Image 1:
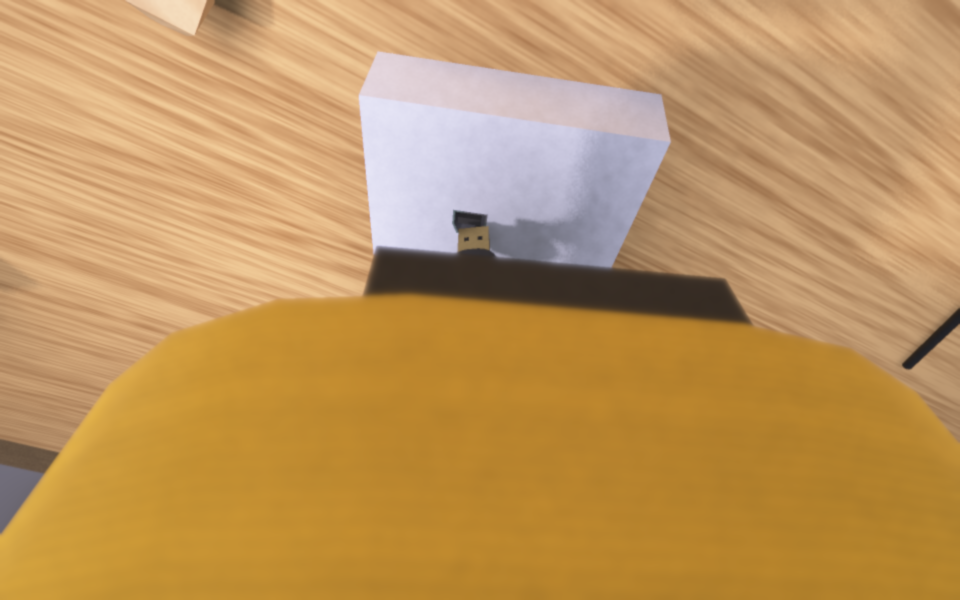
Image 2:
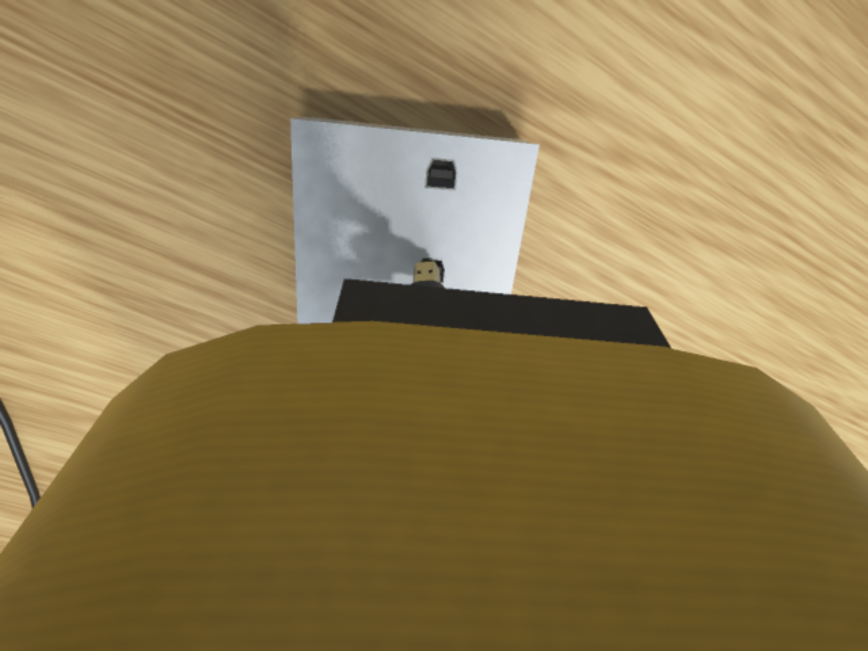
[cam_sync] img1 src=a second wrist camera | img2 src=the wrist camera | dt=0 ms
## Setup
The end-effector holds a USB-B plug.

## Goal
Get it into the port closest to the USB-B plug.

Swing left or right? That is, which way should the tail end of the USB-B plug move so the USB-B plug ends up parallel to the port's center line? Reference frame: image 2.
Right
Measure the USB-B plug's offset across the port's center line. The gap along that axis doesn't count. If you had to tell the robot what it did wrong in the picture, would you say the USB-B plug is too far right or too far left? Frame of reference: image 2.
I'd say it's too far left.
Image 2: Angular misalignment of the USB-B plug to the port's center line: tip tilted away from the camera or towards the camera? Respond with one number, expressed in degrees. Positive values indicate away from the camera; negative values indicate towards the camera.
-11
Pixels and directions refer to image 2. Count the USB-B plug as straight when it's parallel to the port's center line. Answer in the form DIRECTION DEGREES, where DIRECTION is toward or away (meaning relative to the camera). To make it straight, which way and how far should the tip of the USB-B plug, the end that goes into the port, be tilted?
away 11
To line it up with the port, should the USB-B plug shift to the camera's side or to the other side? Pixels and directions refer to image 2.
the other side
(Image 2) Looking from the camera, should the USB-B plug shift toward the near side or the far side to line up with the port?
Far side
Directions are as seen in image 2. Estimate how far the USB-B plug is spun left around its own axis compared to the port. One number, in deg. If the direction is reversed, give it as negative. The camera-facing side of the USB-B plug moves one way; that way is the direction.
12
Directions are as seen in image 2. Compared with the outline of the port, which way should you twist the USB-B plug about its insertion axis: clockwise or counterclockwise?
Twist it clockwise.
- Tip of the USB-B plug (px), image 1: [474, 238]
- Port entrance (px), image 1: [469, 223]
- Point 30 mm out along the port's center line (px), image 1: [455, 311]
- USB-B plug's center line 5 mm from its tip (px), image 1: [474, 248]
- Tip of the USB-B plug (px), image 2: [426, 271]
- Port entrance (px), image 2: [431, 270]
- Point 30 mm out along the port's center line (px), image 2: [442, 309]
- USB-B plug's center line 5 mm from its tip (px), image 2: [426, 280]
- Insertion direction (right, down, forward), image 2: [-0.10, -0.45, 0.89]
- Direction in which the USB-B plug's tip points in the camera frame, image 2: [0.00, -0.64, 0.77]
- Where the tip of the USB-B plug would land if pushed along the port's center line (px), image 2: [425, 267]
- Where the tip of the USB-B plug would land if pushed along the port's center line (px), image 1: [476, 227]
